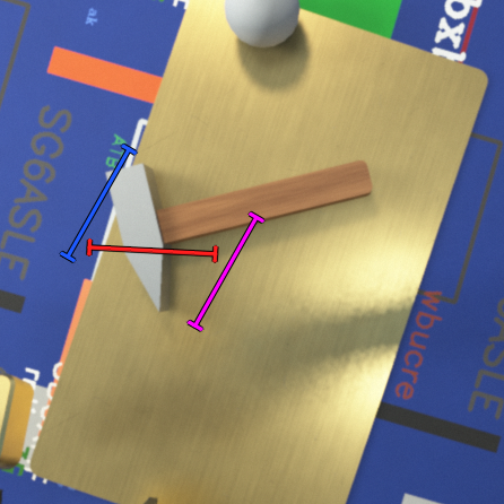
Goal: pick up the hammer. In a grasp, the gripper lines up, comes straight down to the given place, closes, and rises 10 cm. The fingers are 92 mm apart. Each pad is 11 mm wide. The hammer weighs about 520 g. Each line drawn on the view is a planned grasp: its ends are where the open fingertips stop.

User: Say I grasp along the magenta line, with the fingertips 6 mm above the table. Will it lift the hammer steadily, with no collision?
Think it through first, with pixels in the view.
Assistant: Open fingertips: [195, 325] and [256, 217]
Way in: a finger hits the hammer at [261, 217].
Answer: No
